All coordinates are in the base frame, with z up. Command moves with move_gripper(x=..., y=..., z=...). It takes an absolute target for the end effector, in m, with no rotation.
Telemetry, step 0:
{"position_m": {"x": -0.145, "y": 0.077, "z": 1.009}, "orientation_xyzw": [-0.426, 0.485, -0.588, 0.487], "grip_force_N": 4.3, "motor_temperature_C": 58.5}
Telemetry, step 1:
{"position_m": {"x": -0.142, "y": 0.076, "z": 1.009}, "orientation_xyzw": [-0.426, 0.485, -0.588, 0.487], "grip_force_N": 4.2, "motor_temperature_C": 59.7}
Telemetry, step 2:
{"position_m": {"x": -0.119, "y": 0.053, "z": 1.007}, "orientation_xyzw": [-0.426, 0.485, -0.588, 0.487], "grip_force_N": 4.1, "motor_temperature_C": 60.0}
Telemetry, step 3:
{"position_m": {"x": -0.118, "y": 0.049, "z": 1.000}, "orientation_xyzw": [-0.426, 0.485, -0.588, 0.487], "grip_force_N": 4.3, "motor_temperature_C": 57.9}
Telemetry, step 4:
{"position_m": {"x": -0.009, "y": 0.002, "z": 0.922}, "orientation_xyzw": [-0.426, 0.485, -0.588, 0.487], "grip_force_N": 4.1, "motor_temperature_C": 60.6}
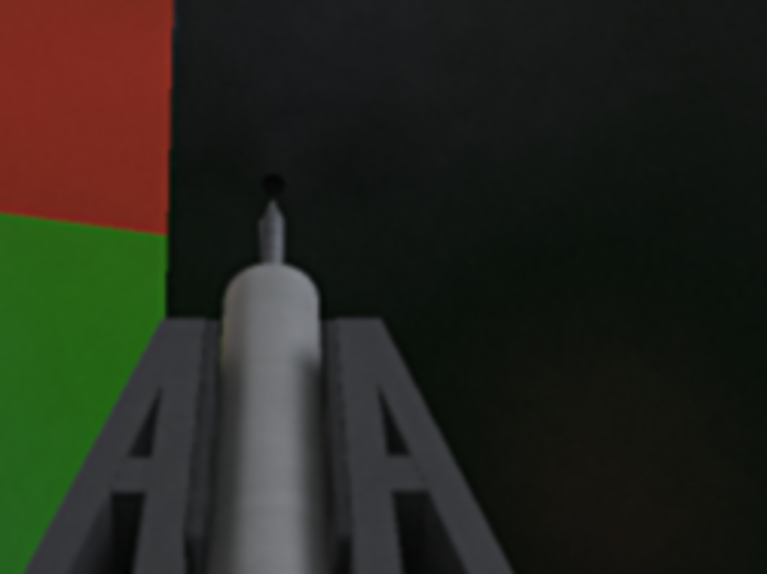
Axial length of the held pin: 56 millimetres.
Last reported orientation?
[-0.426, 0.485, -0.588, 0.487]
